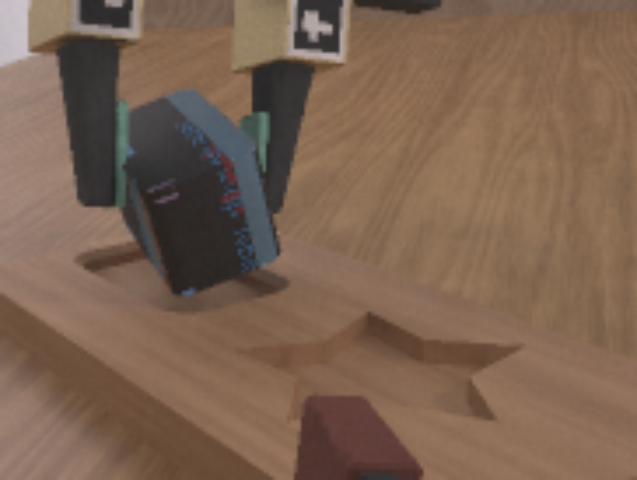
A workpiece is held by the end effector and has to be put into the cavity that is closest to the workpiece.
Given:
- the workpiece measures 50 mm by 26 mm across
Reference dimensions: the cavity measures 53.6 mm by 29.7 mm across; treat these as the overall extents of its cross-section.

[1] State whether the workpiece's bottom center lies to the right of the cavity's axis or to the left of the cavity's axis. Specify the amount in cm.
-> 0.6 cm right
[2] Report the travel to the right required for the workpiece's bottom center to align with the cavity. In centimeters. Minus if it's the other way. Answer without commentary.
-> -0.6
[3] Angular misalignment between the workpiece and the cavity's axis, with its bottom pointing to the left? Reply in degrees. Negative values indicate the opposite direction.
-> -12.8
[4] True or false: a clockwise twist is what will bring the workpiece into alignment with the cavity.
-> False
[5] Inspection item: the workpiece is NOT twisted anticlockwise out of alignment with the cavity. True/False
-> True
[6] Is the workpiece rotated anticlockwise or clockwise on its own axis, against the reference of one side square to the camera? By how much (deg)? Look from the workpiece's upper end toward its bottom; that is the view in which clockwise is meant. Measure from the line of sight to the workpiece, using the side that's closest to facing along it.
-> 10.9 deg anticlockwise
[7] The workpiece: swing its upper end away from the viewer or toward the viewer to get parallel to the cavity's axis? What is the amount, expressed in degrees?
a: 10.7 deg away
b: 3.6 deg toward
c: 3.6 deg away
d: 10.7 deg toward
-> a
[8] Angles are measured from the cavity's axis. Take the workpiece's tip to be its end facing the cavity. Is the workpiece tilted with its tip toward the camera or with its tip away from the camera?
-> It's tilted 10.7° with its tip away from the camera.
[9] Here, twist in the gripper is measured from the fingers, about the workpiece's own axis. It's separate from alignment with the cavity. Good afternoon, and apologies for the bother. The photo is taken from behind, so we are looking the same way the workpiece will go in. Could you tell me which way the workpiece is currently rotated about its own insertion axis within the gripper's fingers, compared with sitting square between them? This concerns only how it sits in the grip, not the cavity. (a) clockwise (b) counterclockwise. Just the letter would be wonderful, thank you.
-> a
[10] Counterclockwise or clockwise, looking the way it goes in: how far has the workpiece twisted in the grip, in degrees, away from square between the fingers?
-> clockwise, 9.6 degrees
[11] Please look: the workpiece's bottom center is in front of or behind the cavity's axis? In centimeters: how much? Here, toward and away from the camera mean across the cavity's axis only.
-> Unclear from this view: probably between 0.4 cm in front and 0.8 cm behind. A closer look or another angle would help.
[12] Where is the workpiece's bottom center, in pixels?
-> [197, 236]
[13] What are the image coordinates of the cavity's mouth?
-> [175, 270]
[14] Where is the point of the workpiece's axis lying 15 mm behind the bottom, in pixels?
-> [181, 179]
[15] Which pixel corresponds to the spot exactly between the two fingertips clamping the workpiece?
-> [182, 210]
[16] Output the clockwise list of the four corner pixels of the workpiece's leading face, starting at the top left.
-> [121, 219], [215, 181], [287, 256], [177, 301]
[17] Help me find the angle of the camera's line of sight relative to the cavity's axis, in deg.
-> 72.0
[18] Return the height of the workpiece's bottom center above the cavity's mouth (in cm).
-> 0.8
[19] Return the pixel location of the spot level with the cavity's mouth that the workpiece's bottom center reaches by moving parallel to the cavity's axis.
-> [198, 270]
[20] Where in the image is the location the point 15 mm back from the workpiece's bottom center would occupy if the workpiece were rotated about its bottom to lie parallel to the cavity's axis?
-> [196, 172]
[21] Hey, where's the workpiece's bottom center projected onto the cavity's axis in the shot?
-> [174, 236]
